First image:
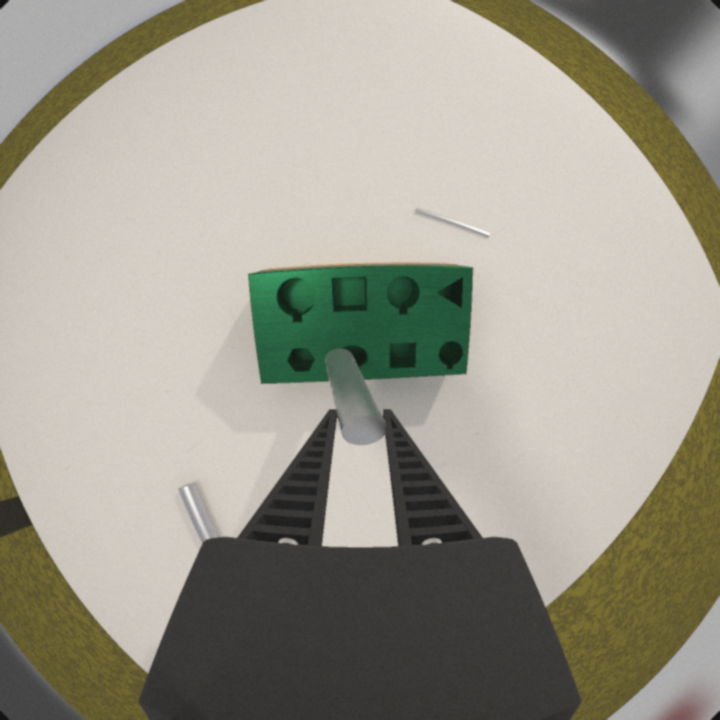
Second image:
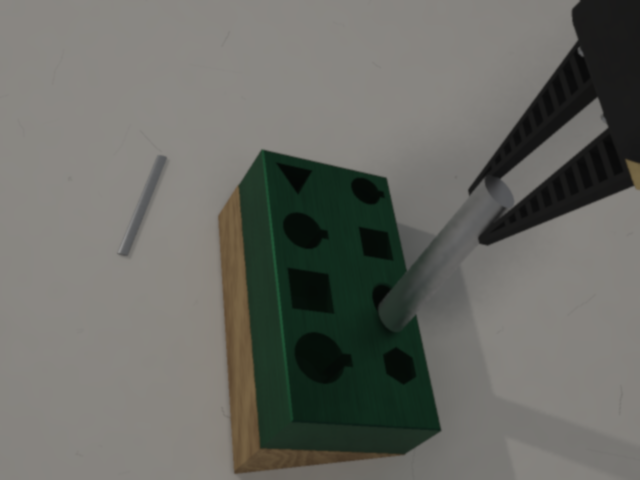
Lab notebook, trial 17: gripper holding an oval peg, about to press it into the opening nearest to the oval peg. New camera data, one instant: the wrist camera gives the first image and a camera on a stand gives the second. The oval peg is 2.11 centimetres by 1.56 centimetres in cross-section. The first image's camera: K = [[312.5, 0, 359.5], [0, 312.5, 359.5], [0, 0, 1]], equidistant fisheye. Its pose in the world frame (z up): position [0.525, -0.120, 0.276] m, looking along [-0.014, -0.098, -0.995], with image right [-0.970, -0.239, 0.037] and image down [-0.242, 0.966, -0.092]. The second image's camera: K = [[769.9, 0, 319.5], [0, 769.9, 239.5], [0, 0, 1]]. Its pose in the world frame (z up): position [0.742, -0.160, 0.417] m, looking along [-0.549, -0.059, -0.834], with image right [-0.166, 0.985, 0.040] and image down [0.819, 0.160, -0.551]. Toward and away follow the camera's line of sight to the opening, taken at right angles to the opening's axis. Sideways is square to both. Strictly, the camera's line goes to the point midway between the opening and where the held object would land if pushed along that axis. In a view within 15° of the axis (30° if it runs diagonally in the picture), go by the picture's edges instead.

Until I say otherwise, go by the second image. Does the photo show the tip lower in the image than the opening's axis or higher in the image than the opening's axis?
lower
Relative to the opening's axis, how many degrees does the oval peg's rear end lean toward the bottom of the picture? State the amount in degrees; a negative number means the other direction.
-5
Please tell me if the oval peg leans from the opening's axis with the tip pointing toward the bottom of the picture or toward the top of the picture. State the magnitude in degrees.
down, 5°
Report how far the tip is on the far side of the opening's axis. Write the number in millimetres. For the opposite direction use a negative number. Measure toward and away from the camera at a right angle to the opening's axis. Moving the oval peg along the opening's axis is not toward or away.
-6.7
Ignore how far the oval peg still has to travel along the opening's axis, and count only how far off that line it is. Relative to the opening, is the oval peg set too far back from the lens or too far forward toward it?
Too far forward toward the lens, 6.7 mm.
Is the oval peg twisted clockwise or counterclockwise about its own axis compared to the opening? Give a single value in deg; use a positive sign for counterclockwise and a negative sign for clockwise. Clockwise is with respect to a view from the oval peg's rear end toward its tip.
-2
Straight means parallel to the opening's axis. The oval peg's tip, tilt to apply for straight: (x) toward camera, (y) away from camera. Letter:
y
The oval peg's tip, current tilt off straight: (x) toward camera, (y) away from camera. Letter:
x
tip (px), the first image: [338, 358]
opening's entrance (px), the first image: [352, 357]
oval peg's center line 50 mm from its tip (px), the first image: [348, 385]
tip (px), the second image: [391, 316]
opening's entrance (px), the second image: [387, 301]
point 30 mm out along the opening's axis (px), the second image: [416, 274]
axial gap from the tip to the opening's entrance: 1.4 mm
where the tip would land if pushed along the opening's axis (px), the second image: [389, 317]
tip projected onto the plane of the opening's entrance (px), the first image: [338, 357]
